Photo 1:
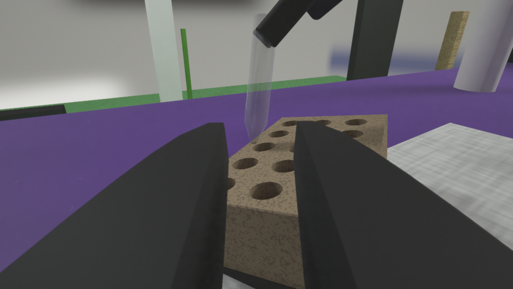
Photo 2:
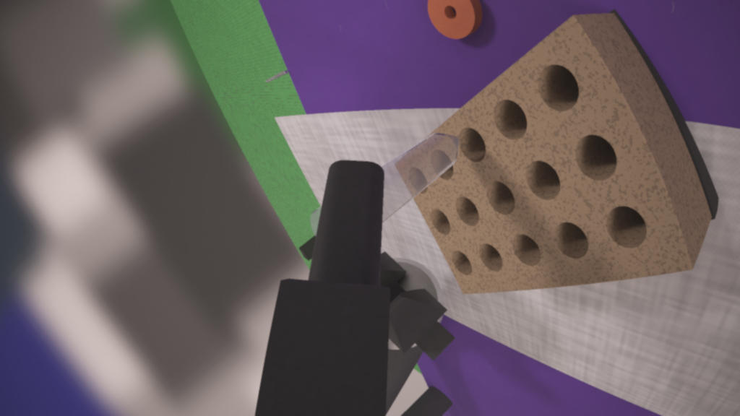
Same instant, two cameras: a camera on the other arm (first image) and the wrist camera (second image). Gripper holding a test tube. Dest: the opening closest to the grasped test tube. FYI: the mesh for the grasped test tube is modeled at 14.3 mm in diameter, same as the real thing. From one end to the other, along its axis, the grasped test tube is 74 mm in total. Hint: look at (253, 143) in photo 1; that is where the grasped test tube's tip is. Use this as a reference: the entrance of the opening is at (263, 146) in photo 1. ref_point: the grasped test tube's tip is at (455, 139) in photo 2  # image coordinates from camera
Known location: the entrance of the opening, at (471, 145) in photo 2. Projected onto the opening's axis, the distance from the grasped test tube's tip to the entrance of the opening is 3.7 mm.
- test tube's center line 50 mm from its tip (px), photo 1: (261, 61)
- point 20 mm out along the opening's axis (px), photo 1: (258, 116)
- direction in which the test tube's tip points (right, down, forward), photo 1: [-0.10, 0.98, 0.17]
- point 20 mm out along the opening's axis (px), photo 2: (436, 162)
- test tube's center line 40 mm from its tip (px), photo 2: (401, 179)
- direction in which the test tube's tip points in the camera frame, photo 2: [0.61, -0.46, 0.64]
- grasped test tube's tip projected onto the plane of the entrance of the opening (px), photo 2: (461, 137)
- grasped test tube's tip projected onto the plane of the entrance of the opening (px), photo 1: (254, 148)
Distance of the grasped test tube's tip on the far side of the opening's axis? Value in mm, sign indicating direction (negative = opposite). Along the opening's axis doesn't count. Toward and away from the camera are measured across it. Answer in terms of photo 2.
3.7
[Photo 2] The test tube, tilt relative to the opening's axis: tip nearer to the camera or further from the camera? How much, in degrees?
further, 17°
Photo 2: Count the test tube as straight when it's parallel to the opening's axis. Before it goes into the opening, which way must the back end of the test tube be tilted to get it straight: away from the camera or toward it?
The back end must be tilted 17° away from the camera.
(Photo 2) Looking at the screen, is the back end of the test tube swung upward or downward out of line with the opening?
downward
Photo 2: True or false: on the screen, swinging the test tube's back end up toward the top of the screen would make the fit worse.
False
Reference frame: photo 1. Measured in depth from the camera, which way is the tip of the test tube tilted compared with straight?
Toward the camera
